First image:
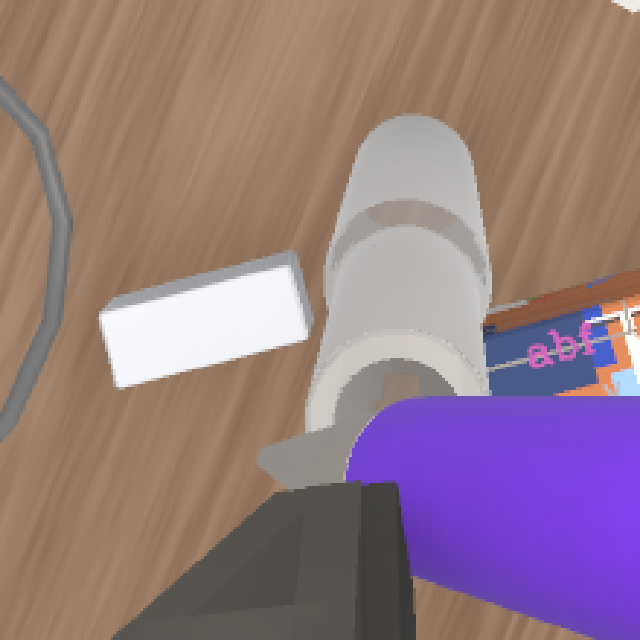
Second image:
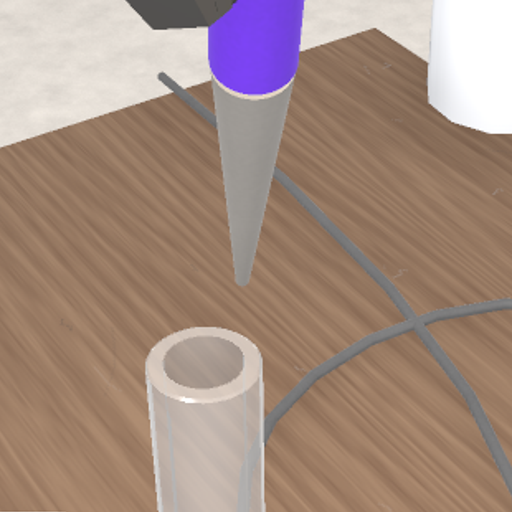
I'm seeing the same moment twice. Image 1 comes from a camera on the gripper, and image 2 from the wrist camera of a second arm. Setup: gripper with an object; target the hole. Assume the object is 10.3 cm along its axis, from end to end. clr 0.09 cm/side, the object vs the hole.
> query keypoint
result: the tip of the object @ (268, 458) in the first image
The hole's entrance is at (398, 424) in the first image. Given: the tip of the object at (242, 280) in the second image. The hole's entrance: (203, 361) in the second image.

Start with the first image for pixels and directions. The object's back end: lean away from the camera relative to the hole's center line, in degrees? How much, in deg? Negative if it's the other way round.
-18
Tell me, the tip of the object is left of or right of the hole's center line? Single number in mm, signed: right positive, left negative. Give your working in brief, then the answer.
Leading end at (268, 458), hole at (398, 424)
Gap along the axis ≈ 6.8 mm
Pushed straight in, it lands at (275, 433)
Its miss has a component of 119.6 px left
Scale that way ≈ 11.84 px/mm
Offset = 119.6 / 11.84 = 10.1 mm
=> -10.1
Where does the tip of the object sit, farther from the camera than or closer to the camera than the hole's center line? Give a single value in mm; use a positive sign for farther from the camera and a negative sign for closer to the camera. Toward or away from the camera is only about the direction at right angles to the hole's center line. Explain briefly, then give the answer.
The first image: leading end at (268, 458), hole at (398, 424)
The second image: leading end at (242, 280), hole at (203, 361)
Let g be the gap along the axis, d the offset away from the first image's camera, and s the offset to the right in the first image
s ≈ -10.1 mm
In the first image it looks 3.5 mm out along the axis: 0.28 g + 0.95 d + 0.11 s = 3.5
In the second image it looks 10.8 mm out along the axis: 0.76 g + 0.49 d - 0.42 s = 10.8
Solving: g = 6.8 mm, d = 2.9 mm
=> +2.9
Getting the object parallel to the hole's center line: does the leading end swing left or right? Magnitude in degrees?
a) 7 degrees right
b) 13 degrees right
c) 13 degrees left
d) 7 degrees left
b
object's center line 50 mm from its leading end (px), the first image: (448, 488)
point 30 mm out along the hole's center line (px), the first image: (390, 556)
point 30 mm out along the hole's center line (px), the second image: (193, 171)
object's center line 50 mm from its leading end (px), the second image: (254, 32)
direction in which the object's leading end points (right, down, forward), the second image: [-0.04, 0.41, 0.91]
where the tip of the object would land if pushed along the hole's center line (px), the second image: (243, 319)
